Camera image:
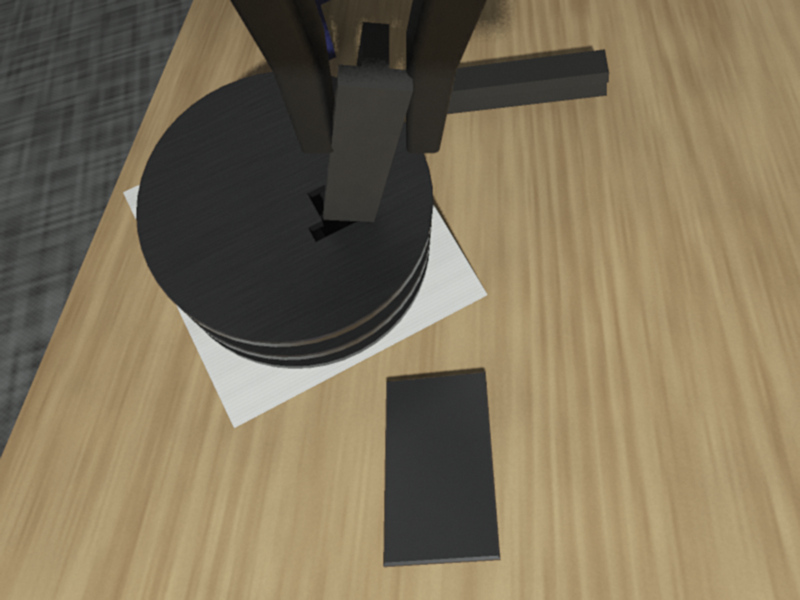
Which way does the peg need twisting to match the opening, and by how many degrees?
Counterclockwise, 28°

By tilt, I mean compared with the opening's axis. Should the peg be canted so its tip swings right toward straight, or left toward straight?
Right

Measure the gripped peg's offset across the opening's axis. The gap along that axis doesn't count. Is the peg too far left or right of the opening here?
right

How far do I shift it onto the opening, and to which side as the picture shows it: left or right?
6.6 mm to the left

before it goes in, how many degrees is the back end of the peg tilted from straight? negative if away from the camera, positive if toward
+4°

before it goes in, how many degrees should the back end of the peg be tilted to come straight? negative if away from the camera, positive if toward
-4°

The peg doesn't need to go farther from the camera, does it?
No, it doesn't.

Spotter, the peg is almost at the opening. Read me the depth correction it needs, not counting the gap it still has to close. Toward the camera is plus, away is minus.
+1.3 mm

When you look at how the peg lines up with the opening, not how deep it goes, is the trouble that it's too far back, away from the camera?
Yes
